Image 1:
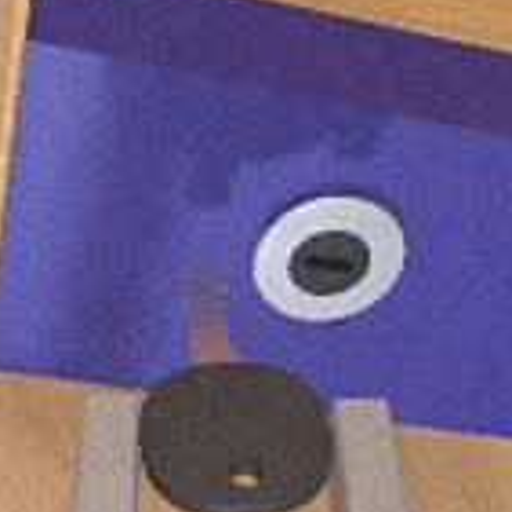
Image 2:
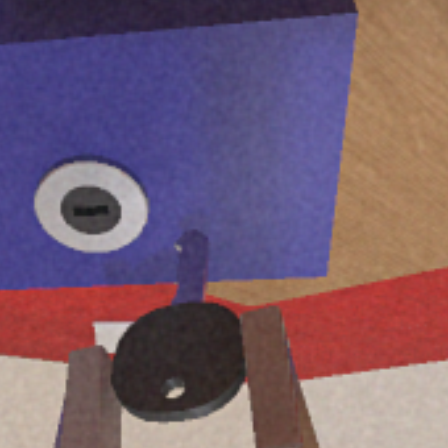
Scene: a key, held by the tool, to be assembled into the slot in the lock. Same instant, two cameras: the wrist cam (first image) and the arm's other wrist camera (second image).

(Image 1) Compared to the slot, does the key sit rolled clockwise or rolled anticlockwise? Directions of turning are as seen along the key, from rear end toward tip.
Anticlockwise
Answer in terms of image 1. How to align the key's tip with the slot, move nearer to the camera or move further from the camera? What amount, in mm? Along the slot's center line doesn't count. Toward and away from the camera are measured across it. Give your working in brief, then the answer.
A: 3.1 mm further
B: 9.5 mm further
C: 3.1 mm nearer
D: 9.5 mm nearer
Image 1: tip at x=201, y=274, slot at x=329, y=264
Image 2: tip at x=192, y=233, slot at x=90, y=210
Let g be the gap along the axis, d the offset away from image 1's camera, and s the offset to the right in image 1
s ≈ -19.1 mm
In image 1 it looks -3.3 mm out along the axis: 0.65 g + 0.76 d + 0.07 s = -3.3
In image 2 it looks 0.9 mm out along the axis: 0.64 g - 0.57 d + 0.51 s = 0.9
Solving: g = 8.1 mm, d = -9.5 mm
=> B
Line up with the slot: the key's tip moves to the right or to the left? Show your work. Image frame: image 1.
Tip at x=201, y=274, slot at x=329, y=264
Gap along the axis ≈ 8.2 mm
Pushed straight in, it lands at x=197, y=239
Its miss has a component of 125.6 px to the left
Scale that way ≈ 6.57 px/mm
Offset = 125.6 / 6.57 = 19.1 mm
=> Right
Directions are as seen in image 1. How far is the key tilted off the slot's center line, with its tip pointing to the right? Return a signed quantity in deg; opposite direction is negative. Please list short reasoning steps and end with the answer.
Tip at x=201, y=274
30 mm back along its center line: x=233, y=426
If it were straight, that would be at x=216, y=429
The difference has a component of 16.8 px to the right
At about 8.01 px/mm, that's 16.8 / 8.01 = 2.1 mm
Its rear end leans asin(2.1 / 30) = 4° that way, so its tip points to the left
=> -4
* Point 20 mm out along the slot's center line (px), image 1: x=350, y=353
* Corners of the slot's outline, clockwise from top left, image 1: x=309, y=254, x=354, y=261, x=349, y=273, x=303, y=266
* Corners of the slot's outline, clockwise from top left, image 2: x=72, y=207, x=107, y=205, x=109, y=214, x=74, y=216
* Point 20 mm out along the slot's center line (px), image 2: x=80, y=278
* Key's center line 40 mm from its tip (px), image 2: x=174, y=400
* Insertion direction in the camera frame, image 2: [0.07, -0.76, 0.65]
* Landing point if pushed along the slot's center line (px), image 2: x=193, y=207
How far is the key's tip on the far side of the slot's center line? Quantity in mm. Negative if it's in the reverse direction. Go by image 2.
-3.4
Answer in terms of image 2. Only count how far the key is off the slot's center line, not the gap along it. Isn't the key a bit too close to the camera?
Yes
